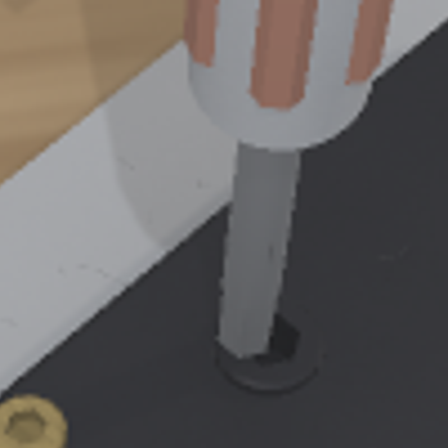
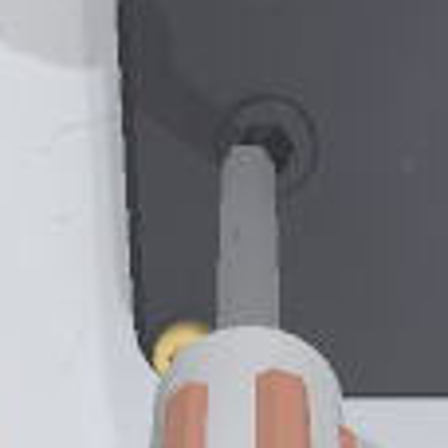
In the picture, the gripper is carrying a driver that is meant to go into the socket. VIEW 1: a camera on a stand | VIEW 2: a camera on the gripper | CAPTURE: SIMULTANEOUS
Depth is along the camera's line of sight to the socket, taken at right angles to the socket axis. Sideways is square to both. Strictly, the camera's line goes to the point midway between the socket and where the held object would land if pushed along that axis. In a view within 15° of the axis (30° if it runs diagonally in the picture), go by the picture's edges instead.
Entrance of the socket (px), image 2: [266, 149]
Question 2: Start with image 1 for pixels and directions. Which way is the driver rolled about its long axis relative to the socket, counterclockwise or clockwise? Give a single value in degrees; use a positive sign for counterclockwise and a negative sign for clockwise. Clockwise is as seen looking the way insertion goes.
0
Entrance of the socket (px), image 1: [269, 339]
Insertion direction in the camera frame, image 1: [0.02, 0.49, 0.87]
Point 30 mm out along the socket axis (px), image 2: [222, 262]
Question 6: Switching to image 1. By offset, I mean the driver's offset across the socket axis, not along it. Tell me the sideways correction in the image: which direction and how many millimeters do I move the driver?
Right, 2 mm
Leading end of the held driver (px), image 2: [248, 164]
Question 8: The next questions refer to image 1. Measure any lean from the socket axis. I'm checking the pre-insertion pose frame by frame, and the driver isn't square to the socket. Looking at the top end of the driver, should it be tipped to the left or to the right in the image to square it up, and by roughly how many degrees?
To the left, about 2°
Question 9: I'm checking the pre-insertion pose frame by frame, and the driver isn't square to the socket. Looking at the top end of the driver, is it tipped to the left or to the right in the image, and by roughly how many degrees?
To the right, about 2°
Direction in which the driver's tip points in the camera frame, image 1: [0.00, 0.36, 0.93]
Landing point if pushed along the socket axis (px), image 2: [248, 163]
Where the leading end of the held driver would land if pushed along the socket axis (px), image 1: [244, 337]
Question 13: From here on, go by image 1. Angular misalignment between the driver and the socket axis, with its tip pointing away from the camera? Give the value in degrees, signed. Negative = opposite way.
8
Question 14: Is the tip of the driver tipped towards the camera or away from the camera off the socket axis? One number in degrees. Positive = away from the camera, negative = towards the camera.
8
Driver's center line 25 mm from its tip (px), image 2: [248, 283]
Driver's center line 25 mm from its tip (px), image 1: [262, 199]
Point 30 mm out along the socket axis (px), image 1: [285, 125]
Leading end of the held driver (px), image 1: [244, 335]
